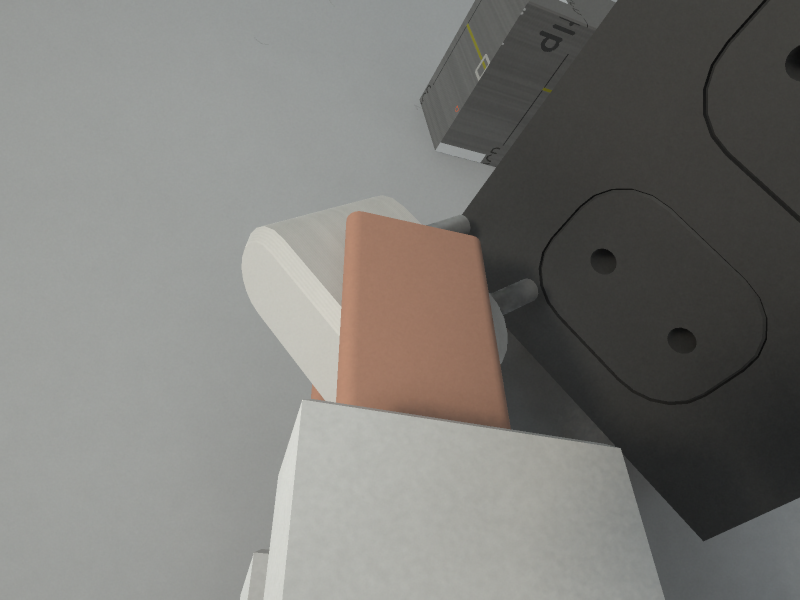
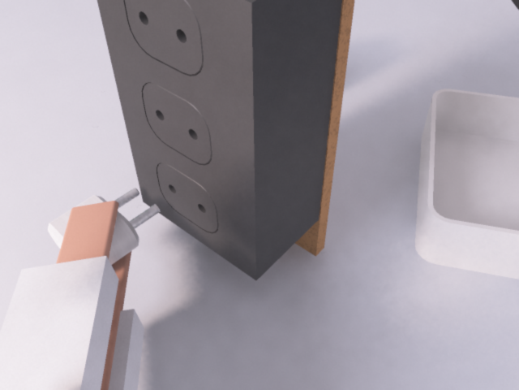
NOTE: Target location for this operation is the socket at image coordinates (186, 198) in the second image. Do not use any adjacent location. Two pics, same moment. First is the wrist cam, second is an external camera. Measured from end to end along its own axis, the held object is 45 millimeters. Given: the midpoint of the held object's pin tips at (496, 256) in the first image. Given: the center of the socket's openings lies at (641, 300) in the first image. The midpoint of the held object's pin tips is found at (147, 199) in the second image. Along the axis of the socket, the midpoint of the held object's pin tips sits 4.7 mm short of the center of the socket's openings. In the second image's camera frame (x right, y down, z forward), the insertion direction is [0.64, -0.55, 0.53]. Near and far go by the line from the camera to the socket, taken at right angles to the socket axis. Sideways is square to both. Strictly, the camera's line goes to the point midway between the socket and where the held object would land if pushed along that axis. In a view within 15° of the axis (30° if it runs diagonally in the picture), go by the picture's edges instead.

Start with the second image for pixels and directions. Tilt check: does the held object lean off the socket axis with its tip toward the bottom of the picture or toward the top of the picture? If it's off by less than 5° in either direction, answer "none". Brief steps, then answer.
Tip at (147, 199)
10 mm back along its center line: (130, 210)
If it were straight, that would be at (131, 210)
The difference has a component of 1.2 px toward the top of the picture
At about 2.11 px/mm, that's 1.2 / 2.11 = 0.6 mm
Its back end leans asin(0.6 / 10) = 3° that way, so its tip points toward the bottom of the picture
So: none

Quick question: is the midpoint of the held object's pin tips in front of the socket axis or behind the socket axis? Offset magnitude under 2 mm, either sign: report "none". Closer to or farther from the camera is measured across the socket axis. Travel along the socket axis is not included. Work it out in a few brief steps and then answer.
The second image: tip at (147, 199), socket at (186, 198)
The first image: tip at (496, 256), socket at (641, 300)
Let g be the gap along the axis, d the offset away from the second image's camera, and s the offset downward in the second image
s ≈ -10.9 mm
In the second image it looks 15.1 mm out along the axis: 0.9 g + 0.44 d + 0.01 s = 15.1
In the first image it looks -24.5 mm across the axis (down is positive): -0.64 d + 0.77 s = -24.5
Solving: g = 4.6 mm, d = 25.2 mm
So: Behind

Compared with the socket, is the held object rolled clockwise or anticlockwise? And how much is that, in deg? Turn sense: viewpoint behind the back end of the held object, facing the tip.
9° anticlockwise

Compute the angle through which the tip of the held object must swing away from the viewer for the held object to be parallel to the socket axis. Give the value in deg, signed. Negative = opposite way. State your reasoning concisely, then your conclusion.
If it were straight, the held object would be seen about 67° from end-on
It's seen about 75° from end-on
Its back end leans 75 - 67 = 8° away from the viewer, so its tip points toward the viewer
So: 8
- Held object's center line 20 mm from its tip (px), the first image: (420, 285)
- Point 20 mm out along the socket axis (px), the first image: (592, 345)
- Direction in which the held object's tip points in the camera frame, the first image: [0.74, -0.30, 0.61]
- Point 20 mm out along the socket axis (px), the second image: (154, 224)
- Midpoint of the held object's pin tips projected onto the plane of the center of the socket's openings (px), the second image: (154, 193)
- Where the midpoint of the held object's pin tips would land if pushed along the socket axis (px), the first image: (508, 248)

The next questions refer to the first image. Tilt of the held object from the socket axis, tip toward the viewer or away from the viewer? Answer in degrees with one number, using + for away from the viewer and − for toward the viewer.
-5

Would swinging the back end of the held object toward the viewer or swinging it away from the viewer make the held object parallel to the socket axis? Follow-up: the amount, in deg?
5° toward
